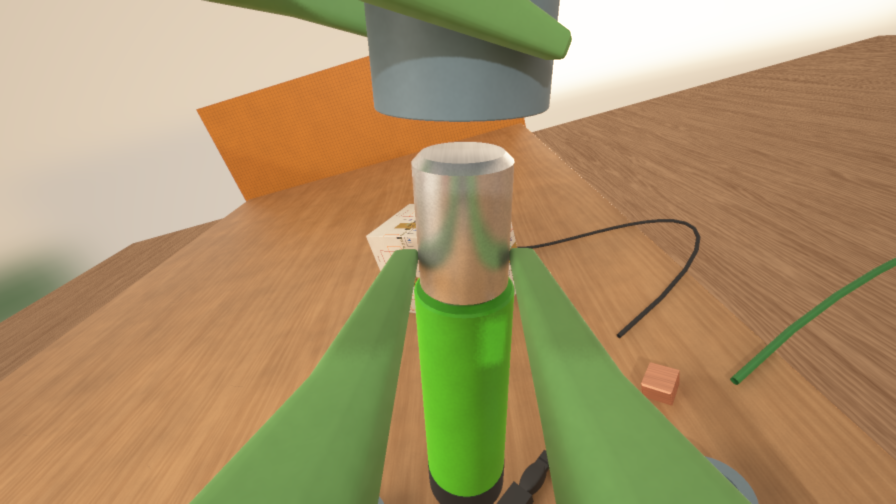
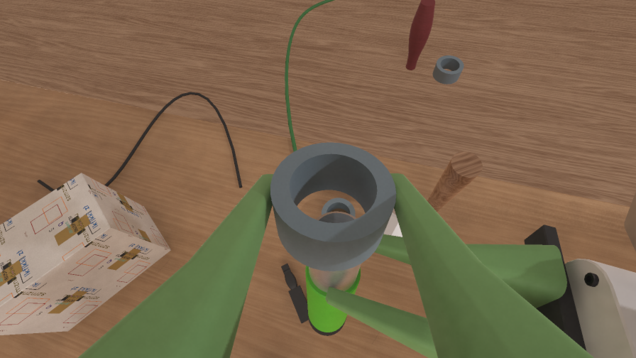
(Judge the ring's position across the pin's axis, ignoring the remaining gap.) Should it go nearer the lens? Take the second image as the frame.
Yes
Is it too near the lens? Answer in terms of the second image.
No
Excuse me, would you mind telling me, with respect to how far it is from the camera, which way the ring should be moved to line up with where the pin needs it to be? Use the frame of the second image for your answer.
Nearer the camera
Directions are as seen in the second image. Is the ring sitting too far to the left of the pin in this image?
Yes
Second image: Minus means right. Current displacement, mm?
4 mm
